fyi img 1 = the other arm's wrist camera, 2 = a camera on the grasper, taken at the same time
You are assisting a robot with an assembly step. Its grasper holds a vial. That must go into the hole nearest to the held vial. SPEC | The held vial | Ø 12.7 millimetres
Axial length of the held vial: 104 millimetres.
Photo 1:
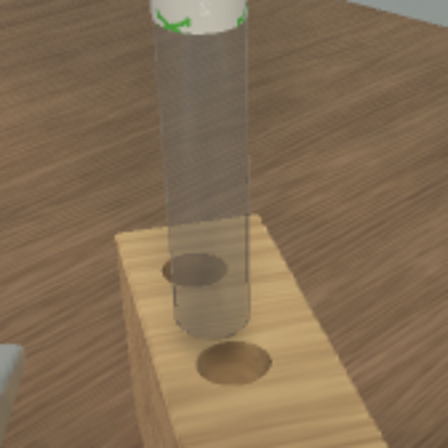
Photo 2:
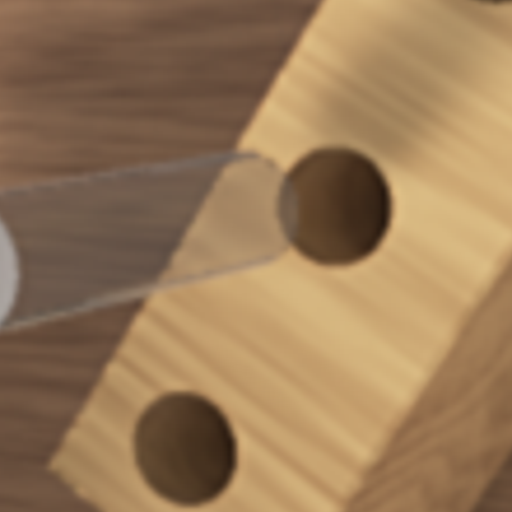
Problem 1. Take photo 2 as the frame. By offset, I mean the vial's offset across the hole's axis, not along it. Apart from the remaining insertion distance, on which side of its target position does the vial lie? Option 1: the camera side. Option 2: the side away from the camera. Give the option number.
2
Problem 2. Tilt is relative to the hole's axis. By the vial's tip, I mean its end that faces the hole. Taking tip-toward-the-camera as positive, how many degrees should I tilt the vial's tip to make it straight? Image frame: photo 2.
-3 degrees
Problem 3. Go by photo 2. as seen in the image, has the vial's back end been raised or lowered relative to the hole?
it's been lowered.
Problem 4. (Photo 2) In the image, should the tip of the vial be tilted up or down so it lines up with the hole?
down
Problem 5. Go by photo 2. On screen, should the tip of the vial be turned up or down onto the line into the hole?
down
